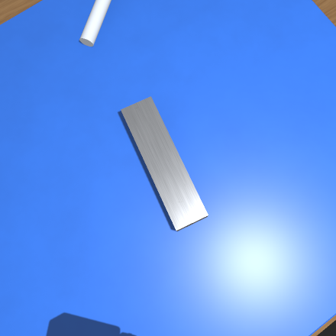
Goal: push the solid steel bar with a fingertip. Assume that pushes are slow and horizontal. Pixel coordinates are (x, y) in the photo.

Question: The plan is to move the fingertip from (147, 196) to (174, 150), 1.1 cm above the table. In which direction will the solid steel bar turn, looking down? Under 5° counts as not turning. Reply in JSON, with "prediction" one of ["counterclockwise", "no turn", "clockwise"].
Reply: {"prediction": "counterclockwise"}
